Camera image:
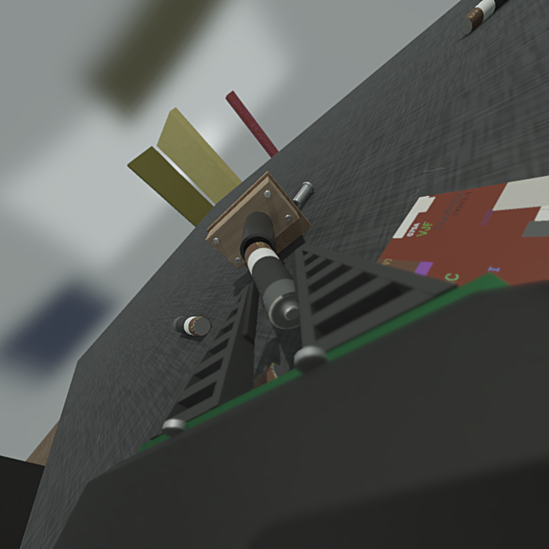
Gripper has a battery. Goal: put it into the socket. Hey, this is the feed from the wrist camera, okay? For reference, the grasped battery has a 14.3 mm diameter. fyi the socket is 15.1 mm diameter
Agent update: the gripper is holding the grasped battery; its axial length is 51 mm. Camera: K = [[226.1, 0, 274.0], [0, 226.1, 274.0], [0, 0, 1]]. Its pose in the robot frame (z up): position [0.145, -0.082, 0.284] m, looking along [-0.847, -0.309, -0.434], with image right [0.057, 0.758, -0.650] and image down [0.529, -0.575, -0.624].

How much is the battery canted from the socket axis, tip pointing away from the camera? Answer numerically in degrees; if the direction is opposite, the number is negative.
+6

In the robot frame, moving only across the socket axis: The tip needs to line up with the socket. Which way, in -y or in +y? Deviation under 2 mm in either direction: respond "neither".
neither

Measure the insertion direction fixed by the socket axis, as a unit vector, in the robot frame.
[-1.00, 0.00, 0.00]

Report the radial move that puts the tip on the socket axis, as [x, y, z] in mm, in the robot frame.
[0.0, 0.0, 0.4]

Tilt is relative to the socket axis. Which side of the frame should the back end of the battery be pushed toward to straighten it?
Left

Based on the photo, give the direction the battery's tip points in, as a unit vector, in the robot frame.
[-0.97, -0.22, 0.07]
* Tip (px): (258, 255)
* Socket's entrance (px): (258, 250)
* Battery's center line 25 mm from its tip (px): (271, 277)
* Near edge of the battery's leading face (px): (258, 241)
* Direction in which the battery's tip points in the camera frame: [-0.27, -0.43, 0.86]
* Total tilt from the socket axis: 13°
